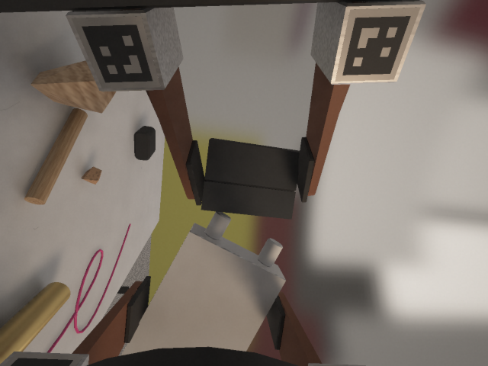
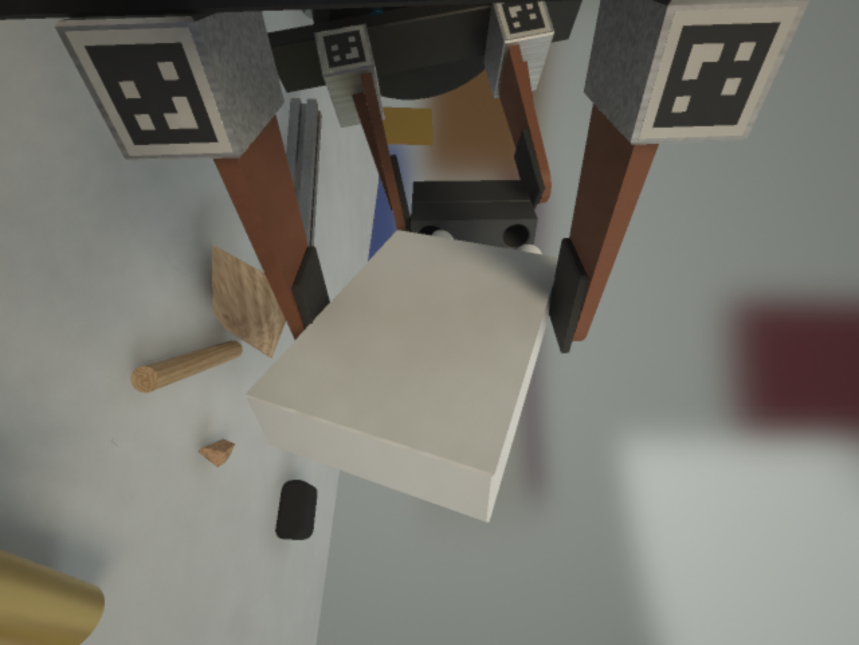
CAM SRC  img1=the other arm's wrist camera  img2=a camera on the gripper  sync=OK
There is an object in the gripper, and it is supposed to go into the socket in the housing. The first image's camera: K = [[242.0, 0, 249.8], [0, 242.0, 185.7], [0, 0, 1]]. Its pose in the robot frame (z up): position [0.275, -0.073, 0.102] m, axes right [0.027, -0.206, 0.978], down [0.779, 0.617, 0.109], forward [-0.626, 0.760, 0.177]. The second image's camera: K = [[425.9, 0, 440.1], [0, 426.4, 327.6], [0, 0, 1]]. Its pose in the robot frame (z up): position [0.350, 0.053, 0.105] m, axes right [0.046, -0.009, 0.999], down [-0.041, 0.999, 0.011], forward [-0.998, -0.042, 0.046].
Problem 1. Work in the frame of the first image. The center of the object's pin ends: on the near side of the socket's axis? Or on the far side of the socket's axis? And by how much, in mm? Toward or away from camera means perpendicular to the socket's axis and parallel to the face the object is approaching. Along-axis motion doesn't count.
0 mm
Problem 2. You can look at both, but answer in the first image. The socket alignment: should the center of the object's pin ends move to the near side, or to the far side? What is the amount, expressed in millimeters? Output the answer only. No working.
0 mm
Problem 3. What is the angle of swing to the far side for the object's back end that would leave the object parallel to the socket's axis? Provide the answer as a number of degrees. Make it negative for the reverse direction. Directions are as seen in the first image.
4
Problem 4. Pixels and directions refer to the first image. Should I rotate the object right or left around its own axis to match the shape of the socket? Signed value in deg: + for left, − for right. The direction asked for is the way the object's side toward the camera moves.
-1
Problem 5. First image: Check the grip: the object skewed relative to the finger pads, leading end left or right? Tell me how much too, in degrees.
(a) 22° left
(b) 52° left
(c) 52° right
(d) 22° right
d
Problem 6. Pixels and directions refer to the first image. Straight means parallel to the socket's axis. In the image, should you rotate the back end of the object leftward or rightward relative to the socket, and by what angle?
Rightward, 21°
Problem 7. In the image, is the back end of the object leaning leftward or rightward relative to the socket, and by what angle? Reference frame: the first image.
Leftward, 21°
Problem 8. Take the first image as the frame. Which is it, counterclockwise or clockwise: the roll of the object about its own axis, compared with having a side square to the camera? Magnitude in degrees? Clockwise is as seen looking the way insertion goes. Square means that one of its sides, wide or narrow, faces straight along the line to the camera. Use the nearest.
13° clockwise
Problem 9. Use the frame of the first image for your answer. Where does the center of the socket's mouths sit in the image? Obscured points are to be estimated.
(245, 211)
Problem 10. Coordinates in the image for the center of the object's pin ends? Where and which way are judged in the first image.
(250, 228)
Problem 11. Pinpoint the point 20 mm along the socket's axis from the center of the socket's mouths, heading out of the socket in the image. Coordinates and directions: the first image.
(240, 254)
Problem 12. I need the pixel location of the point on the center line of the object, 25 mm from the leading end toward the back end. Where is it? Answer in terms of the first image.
(223, 276)
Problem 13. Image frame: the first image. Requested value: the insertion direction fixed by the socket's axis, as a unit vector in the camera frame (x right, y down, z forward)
[0.13, -0.99, -0.09]
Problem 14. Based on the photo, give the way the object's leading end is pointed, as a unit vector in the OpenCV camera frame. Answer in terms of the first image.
[0.49, -0.87, -0.02]
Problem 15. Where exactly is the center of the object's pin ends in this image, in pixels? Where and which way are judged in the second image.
(485, 247)
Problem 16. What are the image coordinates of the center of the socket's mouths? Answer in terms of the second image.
(473, 237)
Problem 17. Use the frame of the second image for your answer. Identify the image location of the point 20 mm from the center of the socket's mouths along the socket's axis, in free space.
(478, 273)
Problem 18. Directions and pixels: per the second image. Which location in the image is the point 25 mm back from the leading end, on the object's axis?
(458, 293)
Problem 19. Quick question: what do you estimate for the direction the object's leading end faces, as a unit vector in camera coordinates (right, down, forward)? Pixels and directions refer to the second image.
[0.35, -0.62, 0.70]
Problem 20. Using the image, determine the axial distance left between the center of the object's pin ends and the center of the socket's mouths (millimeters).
7
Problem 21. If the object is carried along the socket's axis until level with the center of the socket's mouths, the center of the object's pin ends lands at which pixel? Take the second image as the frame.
(482, 235)
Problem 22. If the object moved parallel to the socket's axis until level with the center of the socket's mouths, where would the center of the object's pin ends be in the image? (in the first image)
(252, 212)
